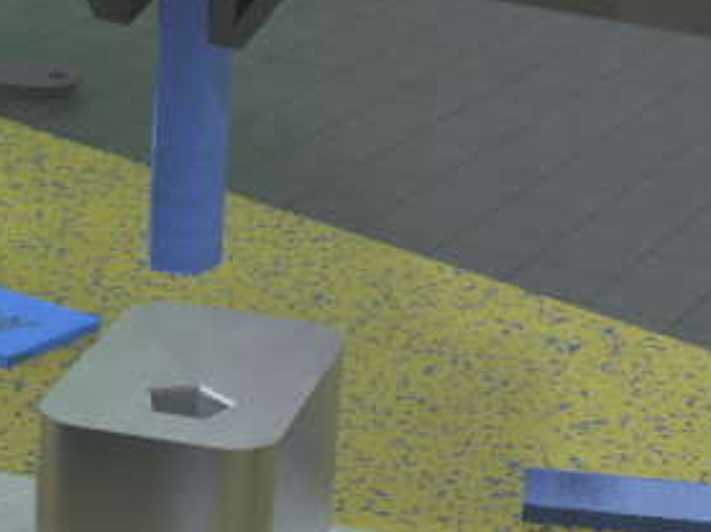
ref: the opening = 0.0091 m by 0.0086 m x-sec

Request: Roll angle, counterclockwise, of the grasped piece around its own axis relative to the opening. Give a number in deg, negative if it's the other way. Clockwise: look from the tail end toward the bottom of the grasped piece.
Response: 2
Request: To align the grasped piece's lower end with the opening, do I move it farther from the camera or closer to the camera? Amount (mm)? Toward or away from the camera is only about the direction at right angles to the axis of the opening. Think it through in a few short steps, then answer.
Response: Bottom at (181, 263), opening at (187, 401)
Gap along the axis ≈ 17.8 mm
Pushed straight in, it lands at (171, 425)
Its miss has a component of 24.9 px closer to the camera
Scale that way ≈ 3.51 px/mm
Offset = 24.9 / 3.51 = 7.1 mm
Answer: farther, 7.1 mm
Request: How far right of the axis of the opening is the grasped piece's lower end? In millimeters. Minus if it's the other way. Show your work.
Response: Bottom at (181, 263), opening at (187, 401)
Gap along the axis ≈ 17.8 mm
Pushed straight in, it lands at (171, 425)
Its miss has a component of 14.9 px left
Scale that way ≈ 9.42 px/mm
Offset = 14.9 / 9.42 = 1.6 mm
Answer: -1.6
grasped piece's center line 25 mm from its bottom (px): (191, 30)
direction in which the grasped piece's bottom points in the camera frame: [-0.05, 0.98, 0.19]
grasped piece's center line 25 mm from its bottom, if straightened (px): (196, 30)
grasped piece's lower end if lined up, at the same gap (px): (197, 242)
